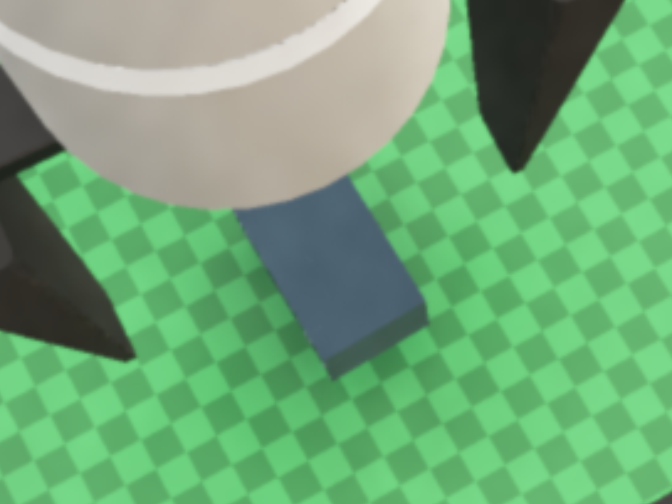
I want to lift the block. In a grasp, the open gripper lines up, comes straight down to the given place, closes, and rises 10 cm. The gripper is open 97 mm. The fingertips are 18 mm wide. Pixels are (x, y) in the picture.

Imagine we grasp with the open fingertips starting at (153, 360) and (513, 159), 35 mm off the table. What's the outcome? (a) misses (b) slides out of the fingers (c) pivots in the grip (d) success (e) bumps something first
a
